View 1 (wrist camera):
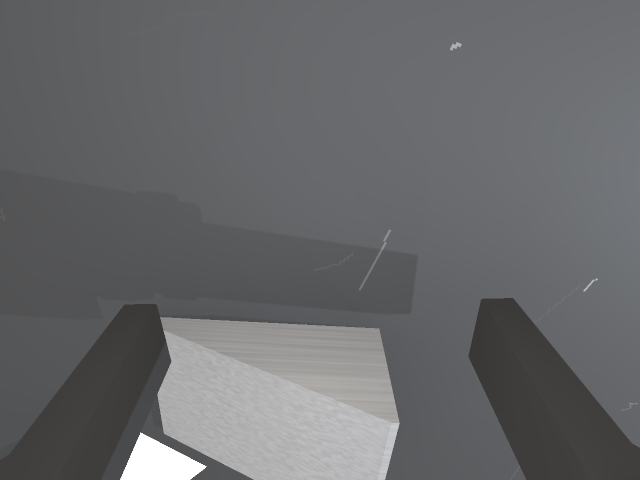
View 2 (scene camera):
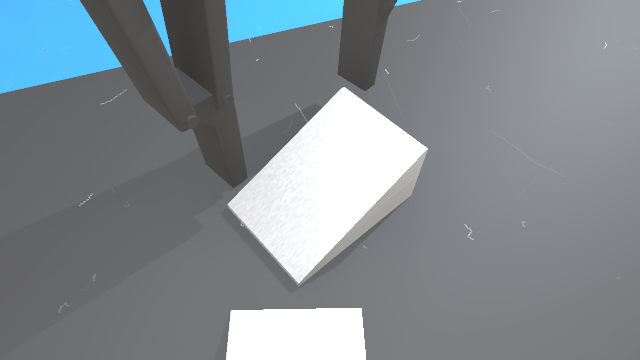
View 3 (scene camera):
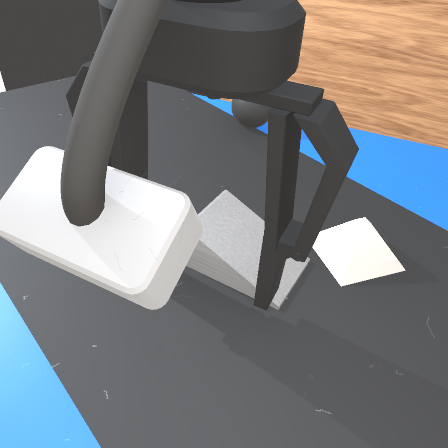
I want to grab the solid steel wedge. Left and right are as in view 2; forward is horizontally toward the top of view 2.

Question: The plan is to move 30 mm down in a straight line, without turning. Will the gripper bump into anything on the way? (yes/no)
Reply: yes
